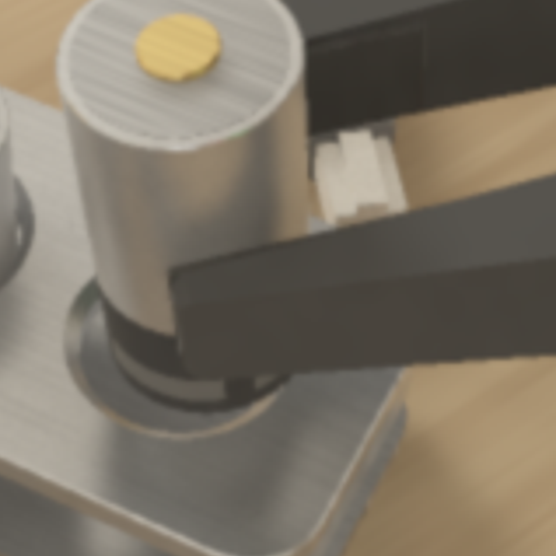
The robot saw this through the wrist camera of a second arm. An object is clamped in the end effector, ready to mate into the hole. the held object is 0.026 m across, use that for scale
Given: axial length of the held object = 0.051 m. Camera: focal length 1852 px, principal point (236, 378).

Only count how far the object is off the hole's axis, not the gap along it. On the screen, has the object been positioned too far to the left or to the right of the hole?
It has been positioned too far to the right.
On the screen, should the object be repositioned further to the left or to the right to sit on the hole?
It should be repositioned further to the left.
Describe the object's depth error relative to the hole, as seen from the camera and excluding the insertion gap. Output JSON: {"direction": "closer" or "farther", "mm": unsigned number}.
{"direction": "closer", "mm": 4.9}
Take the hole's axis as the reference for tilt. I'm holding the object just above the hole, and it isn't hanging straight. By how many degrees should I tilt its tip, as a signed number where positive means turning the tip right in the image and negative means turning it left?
-6°
